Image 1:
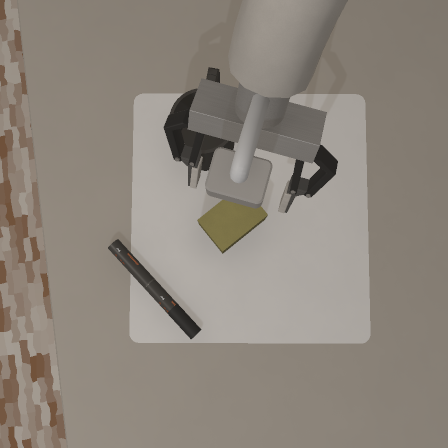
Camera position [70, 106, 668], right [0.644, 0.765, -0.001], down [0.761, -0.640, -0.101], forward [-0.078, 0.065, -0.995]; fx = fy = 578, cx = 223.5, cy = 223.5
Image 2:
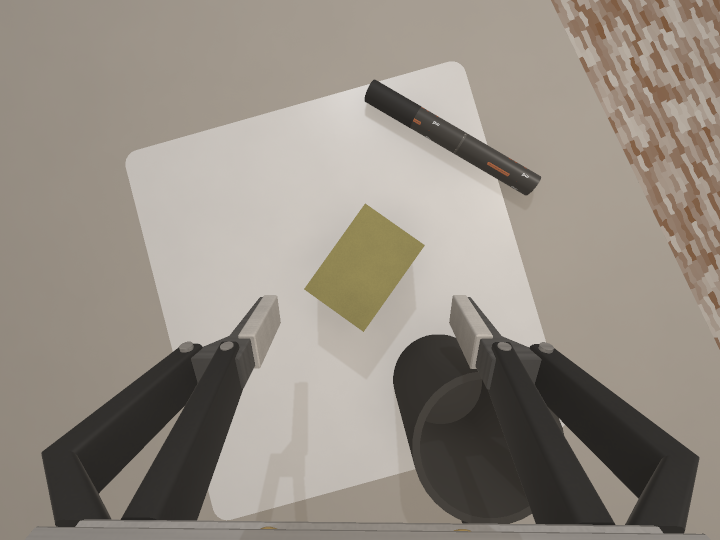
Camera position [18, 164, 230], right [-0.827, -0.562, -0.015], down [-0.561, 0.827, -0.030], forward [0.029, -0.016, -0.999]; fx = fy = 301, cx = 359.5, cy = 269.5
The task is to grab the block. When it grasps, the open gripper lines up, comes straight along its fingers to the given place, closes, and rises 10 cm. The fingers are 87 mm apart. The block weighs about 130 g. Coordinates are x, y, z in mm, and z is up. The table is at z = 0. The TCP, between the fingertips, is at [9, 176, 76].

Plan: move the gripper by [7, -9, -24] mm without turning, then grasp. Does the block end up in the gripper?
No

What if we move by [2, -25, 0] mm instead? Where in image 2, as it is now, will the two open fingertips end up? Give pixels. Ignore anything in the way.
[304, 266] and [475, 266]

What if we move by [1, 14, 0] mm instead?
[262, 331] and [433, 331]

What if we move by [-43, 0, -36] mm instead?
[352, 342] and [492, 343]

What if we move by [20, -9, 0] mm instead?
[257, 272] and [427, 271]
